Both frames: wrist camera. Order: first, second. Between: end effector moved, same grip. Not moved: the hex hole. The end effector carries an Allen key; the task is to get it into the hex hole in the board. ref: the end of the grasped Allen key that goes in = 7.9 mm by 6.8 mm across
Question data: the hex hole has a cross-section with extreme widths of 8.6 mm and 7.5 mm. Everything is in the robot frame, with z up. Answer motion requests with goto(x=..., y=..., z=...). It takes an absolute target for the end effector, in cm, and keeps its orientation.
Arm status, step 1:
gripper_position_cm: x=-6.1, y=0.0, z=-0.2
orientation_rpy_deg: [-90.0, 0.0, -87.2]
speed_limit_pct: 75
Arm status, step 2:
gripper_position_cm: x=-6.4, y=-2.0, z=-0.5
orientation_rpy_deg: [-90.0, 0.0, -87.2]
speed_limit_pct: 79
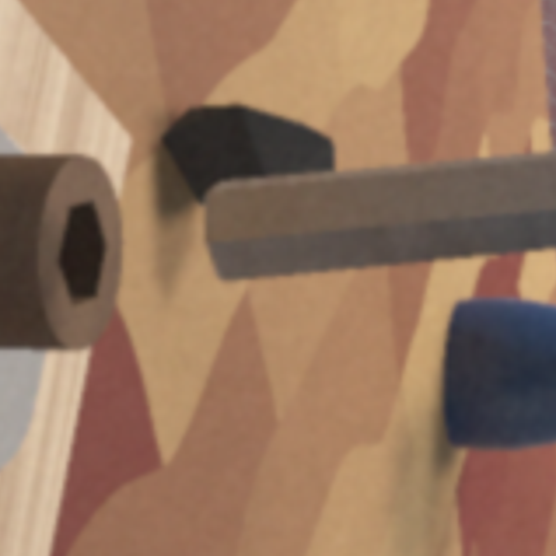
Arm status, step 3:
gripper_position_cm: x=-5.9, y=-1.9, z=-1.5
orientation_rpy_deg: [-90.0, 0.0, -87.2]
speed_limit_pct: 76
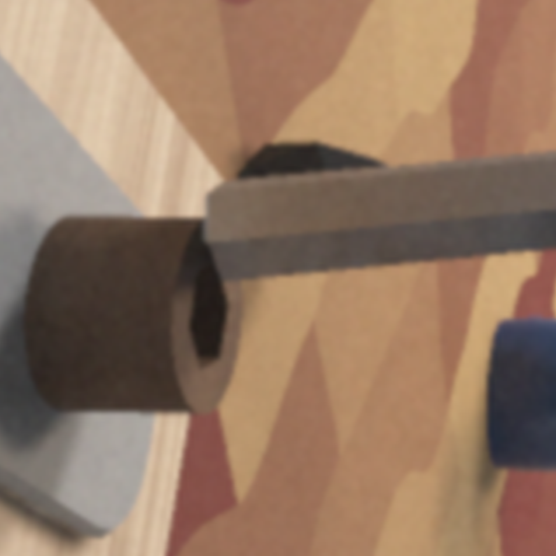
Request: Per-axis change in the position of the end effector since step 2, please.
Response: x=0.5, y=0.1, z=-1.0
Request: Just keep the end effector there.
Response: goto(x=-5.9, y=-1.9, z=-1.5)
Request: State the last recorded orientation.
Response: [-90.0, 0.0, -87.2]
